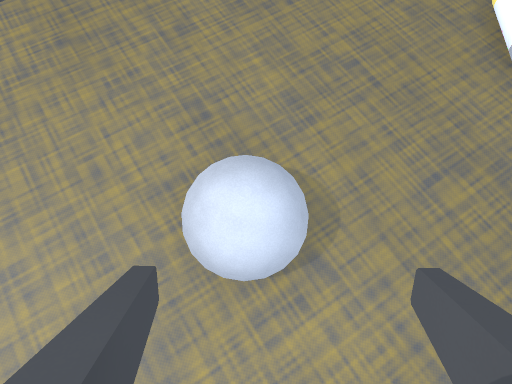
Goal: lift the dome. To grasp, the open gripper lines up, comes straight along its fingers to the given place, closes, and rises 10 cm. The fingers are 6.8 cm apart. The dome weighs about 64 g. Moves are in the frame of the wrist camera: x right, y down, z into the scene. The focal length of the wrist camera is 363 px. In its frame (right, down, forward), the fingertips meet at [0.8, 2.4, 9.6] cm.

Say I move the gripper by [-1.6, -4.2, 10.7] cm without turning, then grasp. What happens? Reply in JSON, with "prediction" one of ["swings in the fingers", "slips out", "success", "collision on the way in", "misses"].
{"prediction": "slips out"}

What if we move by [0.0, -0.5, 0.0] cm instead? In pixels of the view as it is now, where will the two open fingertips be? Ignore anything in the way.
[157, 262] and [413, 264]

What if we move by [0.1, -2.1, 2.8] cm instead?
[182, 202] and [380, 204]

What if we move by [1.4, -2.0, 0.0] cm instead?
[210, 205] and [465, 208]

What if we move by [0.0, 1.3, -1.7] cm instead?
[134, 360] and [444, 361]

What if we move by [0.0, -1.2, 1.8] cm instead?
[173, 228] and [389, 230]

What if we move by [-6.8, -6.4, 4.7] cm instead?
[16, 89] and [189, 91]
